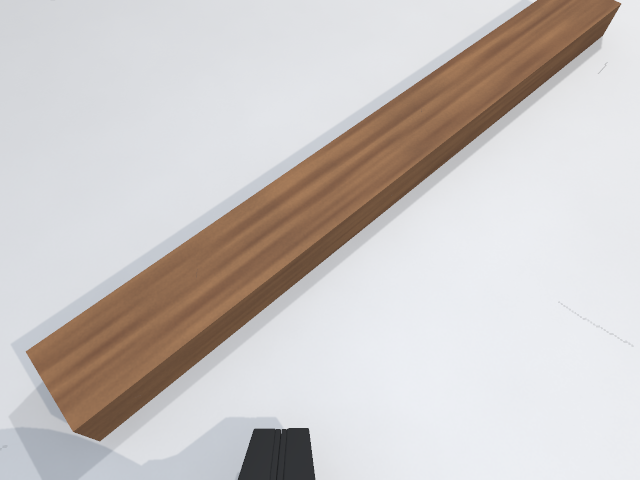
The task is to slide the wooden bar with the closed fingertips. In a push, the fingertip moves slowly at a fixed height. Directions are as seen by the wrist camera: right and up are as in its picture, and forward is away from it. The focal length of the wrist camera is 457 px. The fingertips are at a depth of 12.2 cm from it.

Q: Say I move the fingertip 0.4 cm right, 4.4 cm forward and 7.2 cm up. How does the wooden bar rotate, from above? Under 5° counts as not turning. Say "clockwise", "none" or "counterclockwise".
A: clockwise

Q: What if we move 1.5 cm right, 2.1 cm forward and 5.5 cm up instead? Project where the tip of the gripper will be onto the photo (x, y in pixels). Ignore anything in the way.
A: (336, 239)
